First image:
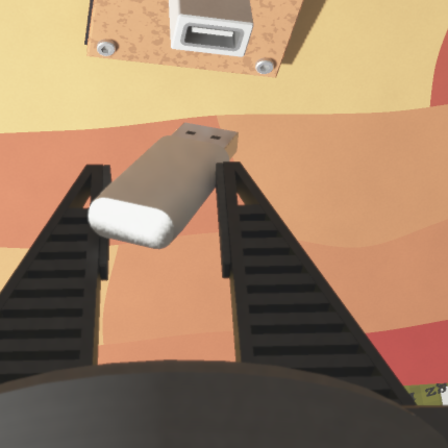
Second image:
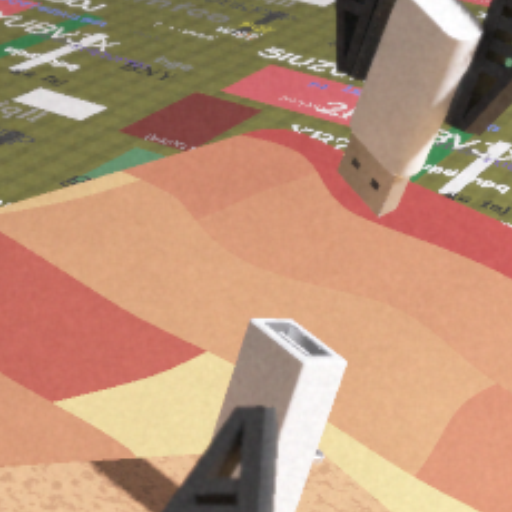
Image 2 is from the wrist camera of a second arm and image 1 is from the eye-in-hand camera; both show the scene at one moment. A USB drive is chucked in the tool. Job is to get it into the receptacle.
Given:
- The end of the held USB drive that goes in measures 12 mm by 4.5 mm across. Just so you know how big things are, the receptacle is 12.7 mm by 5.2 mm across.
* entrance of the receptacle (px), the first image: (212, 37)
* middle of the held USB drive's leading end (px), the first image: (210, 136)
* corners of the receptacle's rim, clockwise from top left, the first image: (187, 25), (240, 31), (235, 48), (183, 42)
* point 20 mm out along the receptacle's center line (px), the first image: (218, 95)
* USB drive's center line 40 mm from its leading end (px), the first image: (139, 213)
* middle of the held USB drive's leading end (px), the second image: (366, 190)
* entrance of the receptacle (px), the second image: (298, 339)
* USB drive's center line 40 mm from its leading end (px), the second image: (435, 26)
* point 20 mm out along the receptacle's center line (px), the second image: (331, 239)
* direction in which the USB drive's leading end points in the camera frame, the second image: [-0.29, 0.58, 0.76]
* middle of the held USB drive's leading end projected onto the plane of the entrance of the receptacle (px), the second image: (313, 344)
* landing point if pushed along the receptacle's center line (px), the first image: (201, 43)

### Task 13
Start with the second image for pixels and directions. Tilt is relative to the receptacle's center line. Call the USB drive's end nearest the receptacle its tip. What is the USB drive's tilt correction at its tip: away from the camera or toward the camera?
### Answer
The tip needs 34° toward the camera.

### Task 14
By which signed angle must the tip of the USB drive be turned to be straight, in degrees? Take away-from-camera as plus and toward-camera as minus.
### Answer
-34°

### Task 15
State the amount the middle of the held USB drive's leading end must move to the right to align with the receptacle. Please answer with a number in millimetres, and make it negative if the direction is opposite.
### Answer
-3

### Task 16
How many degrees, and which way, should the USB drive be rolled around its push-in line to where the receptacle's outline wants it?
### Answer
10° clockwise.

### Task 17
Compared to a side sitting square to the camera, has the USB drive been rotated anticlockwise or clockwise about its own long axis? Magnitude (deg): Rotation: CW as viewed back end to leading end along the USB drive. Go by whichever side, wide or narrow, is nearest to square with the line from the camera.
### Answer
clockwise, 33 deg
